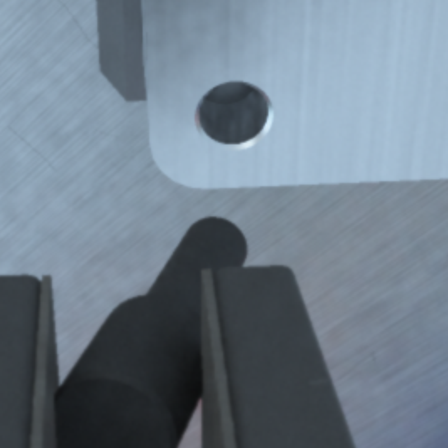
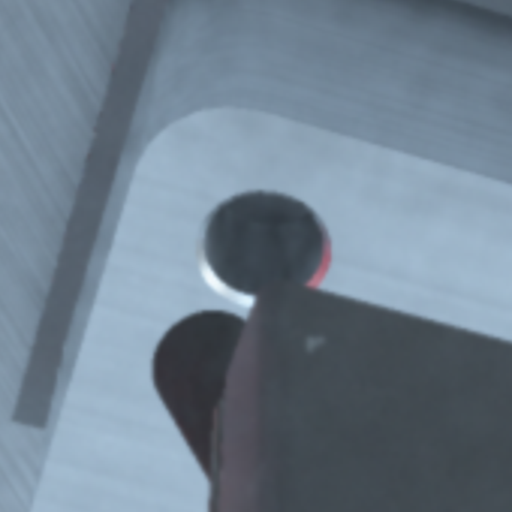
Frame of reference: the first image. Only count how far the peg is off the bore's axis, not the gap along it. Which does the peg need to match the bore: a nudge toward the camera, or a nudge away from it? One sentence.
It needs a nudge toward the camera.
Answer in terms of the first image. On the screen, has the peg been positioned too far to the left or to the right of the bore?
It has been positioned too far to the left.
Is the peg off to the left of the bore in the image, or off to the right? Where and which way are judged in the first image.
It's off to the left.
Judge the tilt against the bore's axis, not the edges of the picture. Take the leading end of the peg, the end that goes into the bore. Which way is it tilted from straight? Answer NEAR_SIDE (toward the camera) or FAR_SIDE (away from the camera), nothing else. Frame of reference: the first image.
FAR_SIDE
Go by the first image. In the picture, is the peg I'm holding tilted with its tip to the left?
No
